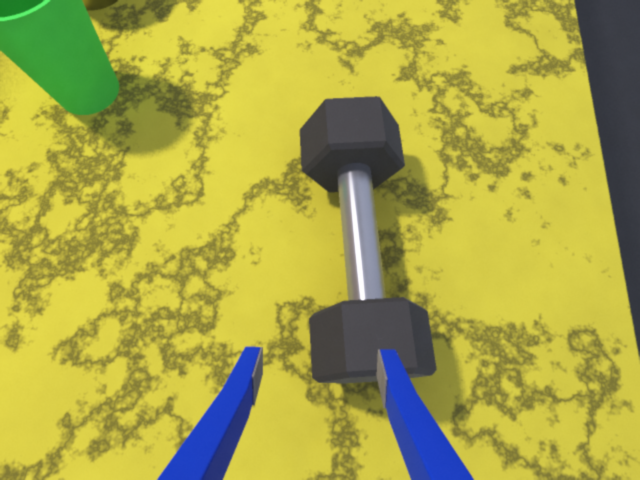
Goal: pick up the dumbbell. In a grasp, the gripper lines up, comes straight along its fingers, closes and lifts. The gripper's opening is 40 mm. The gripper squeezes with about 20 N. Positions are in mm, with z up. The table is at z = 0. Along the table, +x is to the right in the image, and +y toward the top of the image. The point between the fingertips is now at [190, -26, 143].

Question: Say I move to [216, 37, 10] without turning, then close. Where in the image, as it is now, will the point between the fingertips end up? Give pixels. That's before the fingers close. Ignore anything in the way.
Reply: [356, 287]

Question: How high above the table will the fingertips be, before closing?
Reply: 10 mm

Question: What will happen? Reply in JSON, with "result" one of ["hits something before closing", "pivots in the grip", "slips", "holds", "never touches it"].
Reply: {"result": "hits something before closing"}

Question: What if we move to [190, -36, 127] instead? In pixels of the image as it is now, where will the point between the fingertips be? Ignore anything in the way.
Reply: [319, 391]
